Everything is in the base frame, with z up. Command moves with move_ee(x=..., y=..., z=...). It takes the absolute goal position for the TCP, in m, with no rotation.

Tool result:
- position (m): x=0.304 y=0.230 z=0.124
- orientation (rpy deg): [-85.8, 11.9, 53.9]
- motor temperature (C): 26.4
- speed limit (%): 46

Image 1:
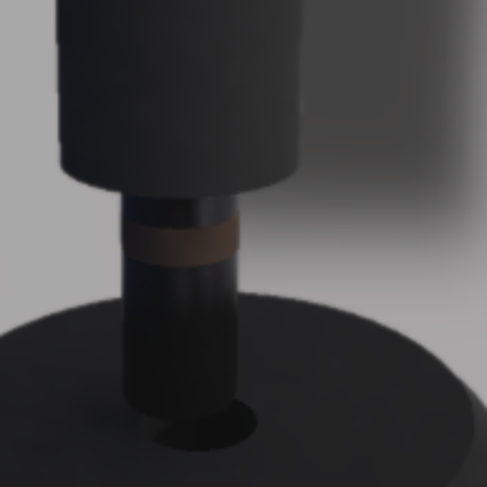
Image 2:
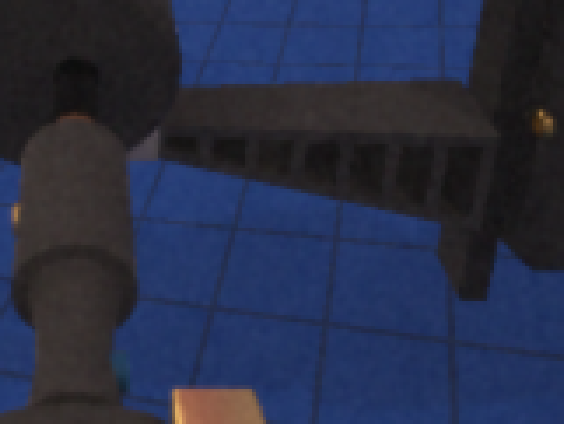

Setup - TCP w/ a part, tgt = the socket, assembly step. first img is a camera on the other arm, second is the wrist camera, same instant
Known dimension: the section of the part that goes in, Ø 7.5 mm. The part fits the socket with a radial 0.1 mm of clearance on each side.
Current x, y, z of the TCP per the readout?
x=0.304 y=0.230 z=0.124
